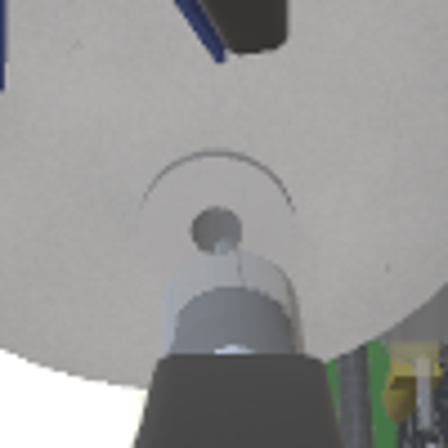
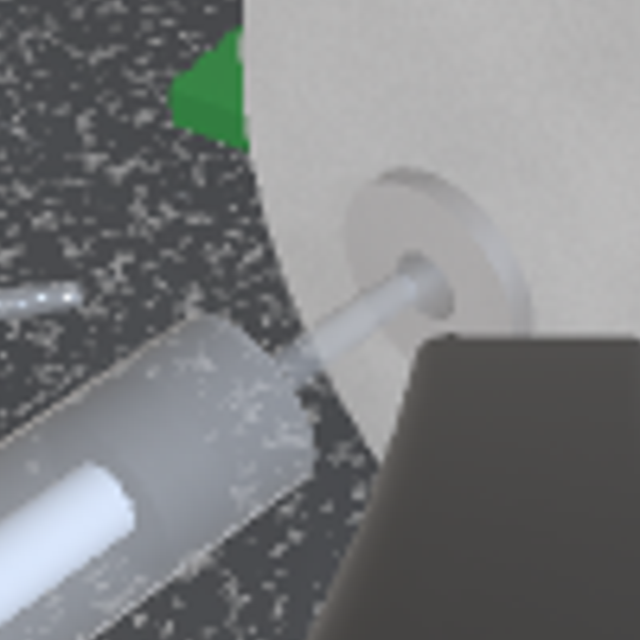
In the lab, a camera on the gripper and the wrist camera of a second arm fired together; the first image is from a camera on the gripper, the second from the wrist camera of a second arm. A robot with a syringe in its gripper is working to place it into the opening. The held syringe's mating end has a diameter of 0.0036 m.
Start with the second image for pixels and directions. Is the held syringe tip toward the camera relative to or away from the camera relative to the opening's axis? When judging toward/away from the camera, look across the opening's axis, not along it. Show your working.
The second image: tip at [404, 287], opening at [426, 286]
The first image: tip at [226, 249], opening at [216, 231]
Let g be the gap along the axis, d the offset away from the second image's camera, and s the offset downward in the second image
s ≈ -0.9 mm
In the second image it looks 1.5 mm out along the axis: 0.83 g + 0.56 d = 1.5
In the first image it looks 1.3 mm across the axis (right is positive): 0.8 d + 0.6 s = 1.3
Solving: g = 0.3 mm, d = 2.3 mm
Final answer: Away
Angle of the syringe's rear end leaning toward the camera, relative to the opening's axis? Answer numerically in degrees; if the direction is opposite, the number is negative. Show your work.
If it were straight, the syringe would be seen about 57° from end-on
It's seen about 59° from end-on
Its rear end leans 59 - 57 = 2° away from the camera, so its tip points toward the camera
Final answer: -2
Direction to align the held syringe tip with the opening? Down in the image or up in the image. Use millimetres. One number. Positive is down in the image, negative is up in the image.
0.9
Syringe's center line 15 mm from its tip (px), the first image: [230, 304]
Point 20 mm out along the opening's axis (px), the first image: [213, 302]
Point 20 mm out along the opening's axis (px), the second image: [240, 415]
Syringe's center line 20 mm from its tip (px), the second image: [217, 419]
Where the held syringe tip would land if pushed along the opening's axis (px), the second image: [406, 286]
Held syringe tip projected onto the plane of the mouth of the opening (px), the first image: [227, 248]
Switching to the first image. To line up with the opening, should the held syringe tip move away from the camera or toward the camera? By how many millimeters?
Toward, 2.2 mm
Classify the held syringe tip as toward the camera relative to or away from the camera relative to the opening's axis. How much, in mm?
Away, 2.2 mm
